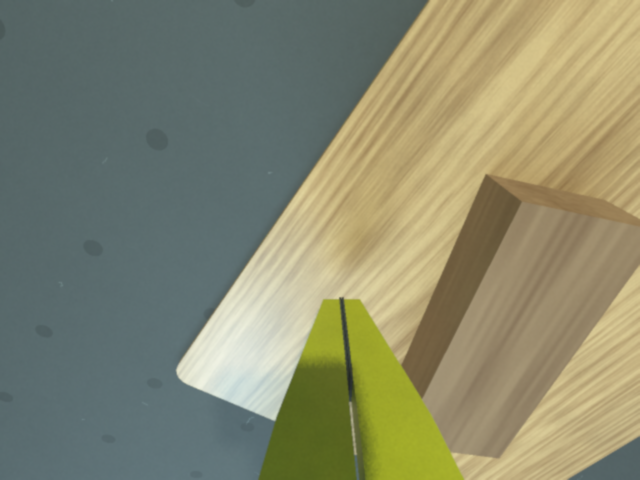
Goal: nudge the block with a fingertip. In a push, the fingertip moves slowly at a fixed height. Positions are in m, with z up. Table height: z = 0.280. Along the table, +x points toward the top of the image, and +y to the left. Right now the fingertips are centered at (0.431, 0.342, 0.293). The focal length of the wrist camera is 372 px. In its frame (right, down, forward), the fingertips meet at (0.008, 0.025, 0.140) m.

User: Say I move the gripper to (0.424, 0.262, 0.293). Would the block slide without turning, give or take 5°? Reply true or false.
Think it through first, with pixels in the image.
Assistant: The push goes from (340, 307) to (549, 318).
In the image, it goes mostly right.
The center of mass is at (493, 332).
The push's line passes above the center of mass.
Pushing right, above the center of mass, turns it clockwise.
Answer: false
